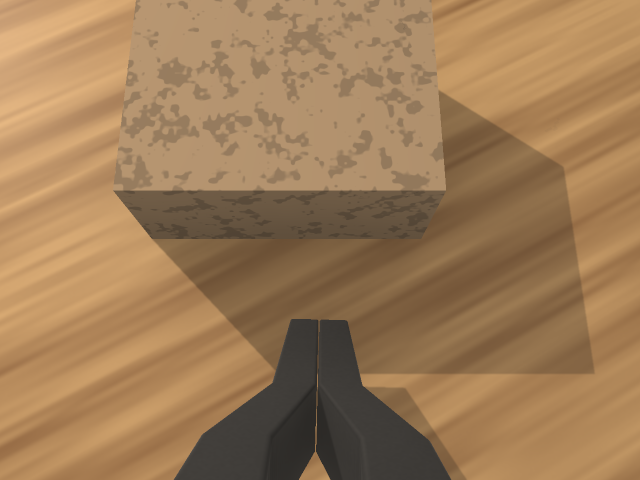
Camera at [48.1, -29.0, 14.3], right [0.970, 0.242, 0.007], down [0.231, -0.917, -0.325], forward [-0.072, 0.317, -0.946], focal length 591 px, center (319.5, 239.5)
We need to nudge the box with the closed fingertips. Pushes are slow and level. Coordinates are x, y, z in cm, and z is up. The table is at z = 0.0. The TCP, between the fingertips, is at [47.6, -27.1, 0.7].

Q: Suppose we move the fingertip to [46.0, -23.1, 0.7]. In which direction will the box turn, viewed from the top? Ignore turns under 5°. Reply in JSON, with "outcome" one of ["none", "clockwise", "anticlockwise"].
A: {"outcome": "none"}

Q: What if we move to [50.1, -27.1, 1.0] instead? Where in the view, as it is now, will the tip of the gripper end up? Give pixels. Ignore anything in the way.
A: [426, 376]

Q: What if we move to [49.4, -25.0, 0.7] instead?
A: [411, 283]
